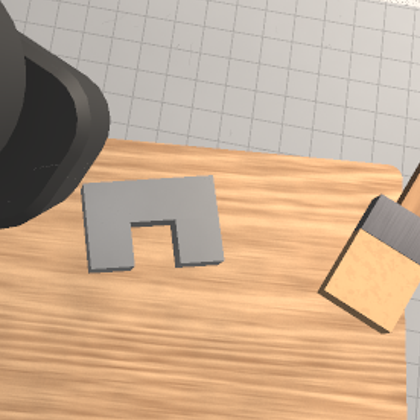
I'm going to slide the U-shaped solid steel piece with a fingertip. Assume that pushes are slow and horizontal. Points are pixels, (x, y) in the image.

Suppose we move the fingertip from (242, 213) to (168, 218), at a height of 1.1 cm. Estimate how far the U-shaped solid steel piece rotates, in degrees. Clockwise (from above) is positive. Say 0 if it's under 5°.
0

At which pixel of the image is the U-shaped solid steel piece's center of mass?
(150, 220)

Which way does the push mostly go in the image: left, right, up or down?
left
